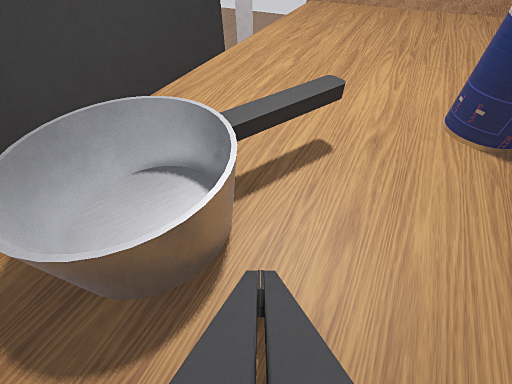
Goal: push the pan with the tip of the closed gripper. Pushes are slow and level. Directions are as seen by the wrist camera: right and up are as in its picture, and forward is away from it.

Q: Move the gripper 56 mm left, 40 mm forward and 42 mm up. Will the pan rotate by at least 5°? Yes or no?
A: Yes
